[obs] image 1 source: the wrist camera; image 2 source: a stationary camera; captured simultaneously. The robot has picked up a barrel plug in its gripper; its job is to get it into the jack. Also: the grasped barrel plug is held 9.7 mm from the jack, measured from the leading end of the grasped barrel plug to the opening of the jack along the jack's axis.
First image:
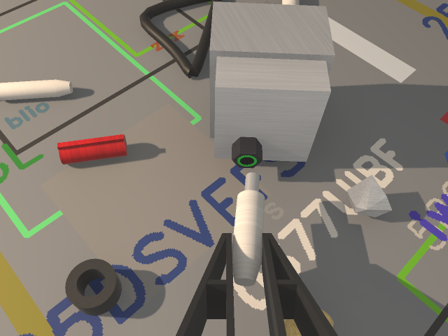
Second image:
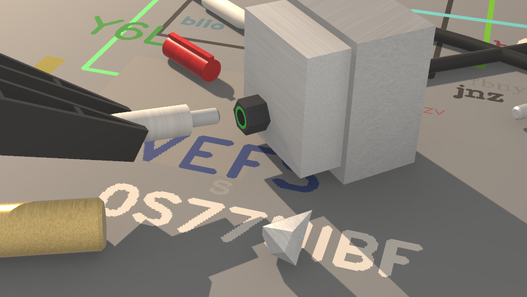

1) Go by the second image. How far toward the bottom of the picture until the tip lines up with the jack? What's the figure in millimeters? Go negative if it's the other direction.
2.7
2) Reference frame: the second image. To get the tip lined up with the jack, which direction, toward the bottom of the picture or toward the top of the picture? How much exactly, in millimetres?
Down, 2.7 mm
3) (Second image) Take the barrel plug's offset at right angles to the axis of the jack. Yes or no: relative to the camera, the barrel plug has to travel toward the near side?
No
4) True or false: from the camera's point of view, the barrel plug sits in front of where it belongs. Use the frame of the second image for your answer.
True
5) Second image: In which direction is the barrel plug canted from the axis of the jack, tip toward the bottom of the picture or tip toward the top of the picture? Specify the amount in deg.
Down, 6°
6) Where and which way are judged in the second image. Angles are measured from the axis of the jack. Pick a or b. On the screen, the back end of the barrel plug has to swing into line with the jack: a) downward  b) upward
a
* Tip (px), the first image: [252, 174]
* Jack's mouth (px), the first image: [247, 161]
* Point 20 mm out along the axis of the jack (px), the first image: [247, 203]
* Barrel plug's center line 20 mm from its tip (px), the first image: [249, 218]
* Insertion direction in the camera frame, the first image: [0.03, -0.83, 0.55]
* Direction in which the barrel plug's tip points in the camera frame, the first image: [0.10, -0.79, 0.61]
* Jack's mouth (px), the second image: [240, 117]
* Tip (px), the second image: [218, 115]
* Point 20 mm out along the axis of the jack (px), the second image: [188, 131]
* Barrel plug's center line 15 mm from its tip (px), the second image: [175, 121]
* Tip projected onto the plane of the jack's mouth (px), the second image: [243, 109]
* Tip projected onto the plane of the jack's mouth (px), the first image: [252, 154]
